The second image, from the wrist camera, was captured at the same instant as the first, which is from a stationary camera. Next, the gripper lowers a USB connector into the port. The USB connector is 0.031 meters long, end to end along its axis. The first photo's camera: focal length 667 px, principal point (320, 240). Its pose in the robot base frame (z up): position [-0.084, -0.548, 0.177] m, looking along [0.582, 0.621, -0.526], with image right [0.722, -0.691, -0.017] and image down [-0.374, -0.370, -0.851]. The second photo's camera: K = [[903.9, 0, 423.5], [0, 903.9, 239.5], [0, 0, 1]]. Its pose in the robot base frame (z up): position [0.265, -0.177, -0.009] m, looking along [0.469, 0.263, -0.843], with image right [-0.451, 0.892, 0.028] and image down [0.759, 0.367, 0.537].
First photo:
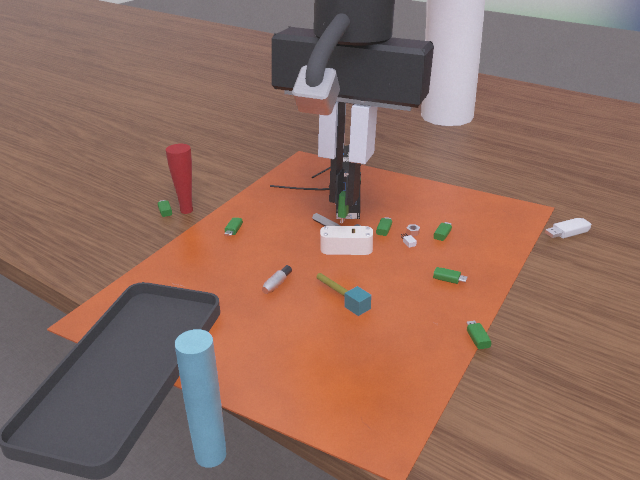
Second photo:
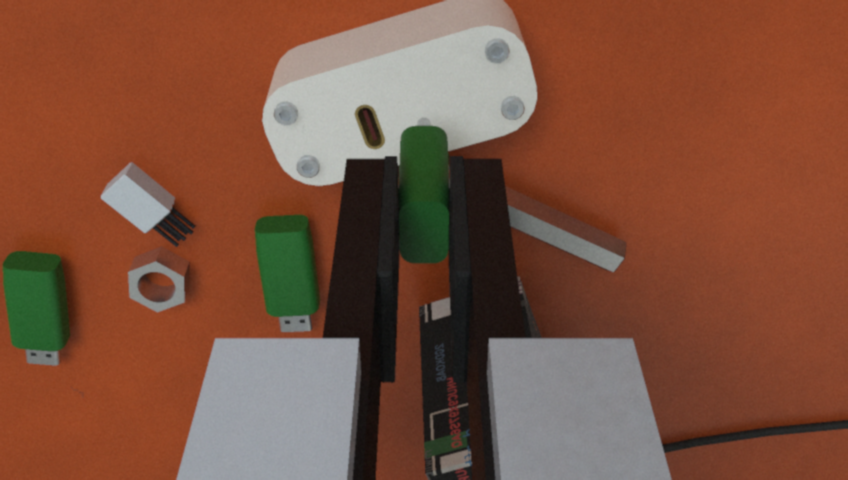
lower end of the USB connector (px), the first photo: (342, 221)
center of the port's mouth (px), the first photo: (353, 230)
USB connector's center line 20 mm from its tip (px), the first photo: (343, 203)
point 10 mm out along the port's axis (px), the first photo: (353, 222)
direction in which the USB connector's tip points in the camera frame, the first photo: [-0.03, 0.88, 0.48]
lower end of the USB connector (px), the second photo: (424, 136)
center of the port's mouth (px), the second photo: (370, 127)
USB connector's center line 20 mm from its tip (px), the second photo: (424, 196)
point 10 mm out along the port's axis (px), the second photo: (368, 150)
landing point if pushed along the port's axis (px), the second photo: (422, 111)
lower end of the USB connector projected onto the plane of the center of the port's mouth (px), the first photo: (342, 230)
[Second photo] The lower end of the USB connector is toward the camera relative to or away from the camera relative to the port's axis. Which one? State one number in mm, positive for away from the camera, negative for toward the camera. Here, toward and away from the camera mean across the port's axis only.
-3.3
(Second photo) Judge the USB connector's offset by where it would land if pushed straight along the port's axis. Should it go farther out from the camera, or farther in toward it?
Farther out from the camera, 3.3 mm.
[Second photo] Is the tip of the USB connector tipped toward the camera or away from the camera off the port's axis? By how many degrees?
3.7° toward
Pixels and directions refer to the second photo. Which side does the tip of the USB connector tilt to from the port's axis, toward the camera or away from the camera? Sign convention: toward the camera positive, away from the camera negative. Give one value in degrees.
3.7
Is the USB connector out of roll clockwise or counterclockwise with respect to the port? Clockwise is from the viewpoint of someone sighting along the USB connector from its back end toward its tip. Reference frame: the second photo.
clockwise
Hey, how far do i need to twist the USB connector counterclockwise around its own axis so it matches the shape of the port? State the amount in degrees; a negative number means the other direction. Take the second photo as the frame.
16.8
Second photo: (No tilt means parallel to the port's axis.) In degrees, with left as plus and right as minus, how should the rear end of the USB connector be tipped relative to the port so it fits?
-1.5°
